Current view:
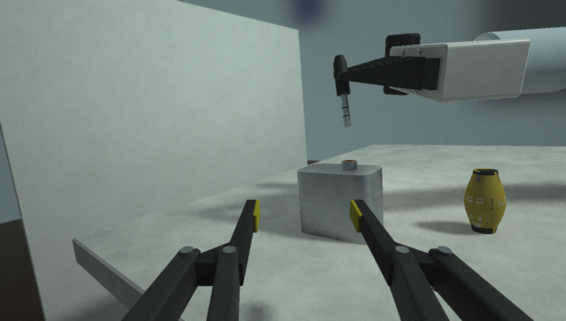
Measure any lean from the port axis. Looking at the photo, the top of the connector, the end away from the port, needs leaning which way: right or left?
right
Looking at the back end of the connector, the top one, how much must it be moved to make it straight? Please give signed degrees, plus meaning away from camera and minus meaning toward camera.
-14°
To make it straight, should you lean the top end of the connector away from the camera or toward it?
toward
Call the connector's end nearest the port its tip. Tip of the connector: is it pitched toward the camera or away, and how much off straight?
Toward, 14°
